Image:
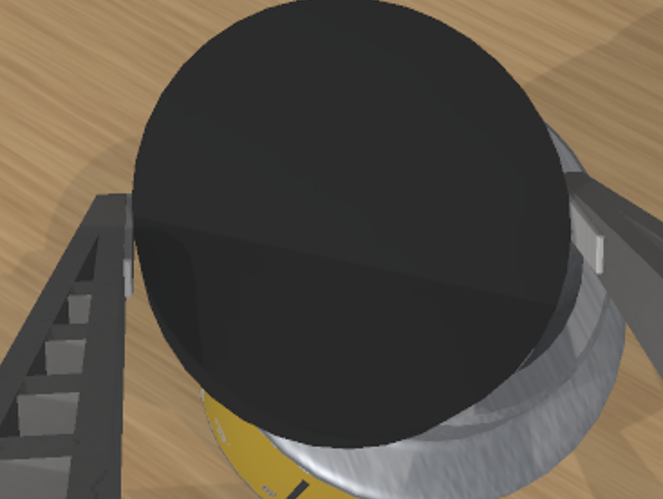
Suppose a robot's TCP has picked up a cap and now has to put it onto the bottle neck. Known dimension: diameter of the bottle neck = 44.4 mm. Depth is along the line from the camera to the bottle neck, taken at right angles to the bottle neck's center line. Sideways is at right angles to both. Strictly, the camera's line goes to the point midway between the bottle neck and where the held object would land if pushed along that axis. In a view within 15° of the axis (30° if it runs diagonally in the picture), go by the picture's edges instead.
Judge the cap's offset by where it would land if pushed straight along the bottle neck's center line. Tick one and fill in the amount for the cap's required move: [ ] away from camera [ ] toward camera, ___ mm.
Away from camera, 7.6 mm
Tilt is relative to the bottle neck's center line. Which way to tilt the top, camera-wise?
Away from the camera.
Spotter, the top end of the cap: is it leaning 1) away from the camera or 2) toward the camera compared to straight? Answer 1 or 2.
2
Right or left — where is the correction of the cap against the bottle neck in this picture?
Right
